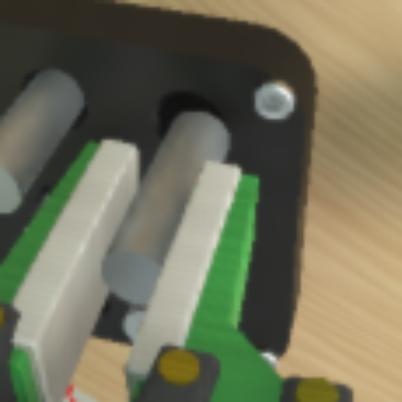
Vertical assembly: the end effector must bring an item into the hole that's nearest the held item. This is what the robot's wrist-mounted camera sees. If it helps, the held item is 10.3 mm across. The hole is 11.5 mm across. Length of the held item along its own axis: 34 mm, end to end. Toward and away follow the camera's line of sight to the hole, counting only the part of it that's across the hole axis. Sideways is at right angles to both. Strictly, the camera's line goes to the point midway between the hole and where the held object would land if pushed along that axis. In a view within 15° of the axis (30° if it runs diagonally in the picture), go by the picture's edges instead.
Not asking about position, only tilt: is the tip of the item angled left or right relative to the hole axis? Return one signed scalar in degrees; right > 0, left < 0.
0.4

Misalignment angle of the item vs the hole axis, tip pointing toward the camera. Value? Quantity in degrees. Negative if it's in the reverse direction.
0.3

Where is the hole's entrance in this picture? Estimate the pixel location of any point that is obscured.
[188, 124]

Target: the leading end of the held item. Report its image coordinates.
[200, 137]

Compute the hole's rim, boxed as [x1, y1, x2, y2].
[156, 95, 220, 151]

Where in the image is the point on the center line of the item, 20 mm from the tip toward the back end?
[163, 214]

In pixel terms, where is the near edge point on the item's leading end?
[210, 115]

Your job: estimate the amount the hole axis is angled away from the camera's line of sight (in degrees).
38.5

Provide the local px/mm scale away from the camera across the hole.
4.6

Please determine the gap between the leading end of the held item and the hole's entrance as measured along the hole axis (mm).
4

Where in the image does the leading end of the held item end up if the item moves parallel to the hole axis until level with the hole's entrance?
[205, 124]

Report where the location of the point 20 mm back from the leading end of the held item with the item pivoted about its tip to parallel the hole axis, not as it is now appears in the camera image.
[164, 214]

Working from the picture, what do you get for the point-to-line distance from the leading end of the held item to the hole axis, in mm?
3
